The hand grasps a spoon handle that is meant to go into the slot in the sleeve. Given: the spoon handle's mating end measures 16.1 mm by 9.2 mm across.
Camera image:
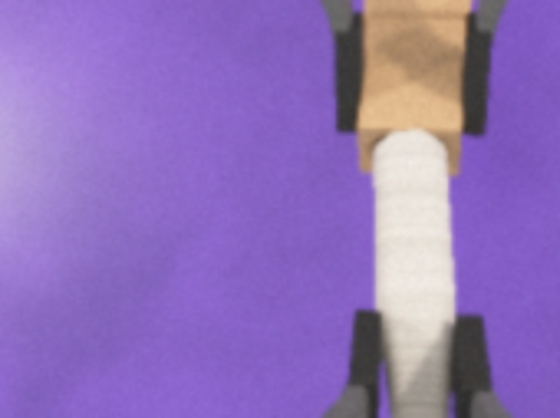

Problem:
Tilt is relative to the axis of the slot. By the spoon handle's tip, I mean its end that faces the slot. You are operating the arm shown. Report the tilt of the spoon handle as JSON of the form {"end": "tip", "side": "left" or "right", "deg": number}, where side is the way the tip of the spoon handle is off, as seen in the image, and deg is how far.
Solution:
{"end": "tip", "side": "left", "deg": 5}

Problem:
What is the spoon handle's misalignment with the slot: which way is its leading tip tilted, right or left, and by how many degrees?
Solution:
Left, 5 degrees

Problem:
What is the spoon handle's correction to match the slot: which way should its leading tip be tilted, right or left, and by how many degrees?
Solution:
Right, 5 degrees

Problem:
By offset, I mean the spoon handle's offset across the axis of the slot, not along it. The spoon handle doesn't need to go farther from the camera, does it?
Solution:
Yes, it does.

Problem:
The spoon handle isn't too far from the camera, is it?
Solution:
No, it isn't.
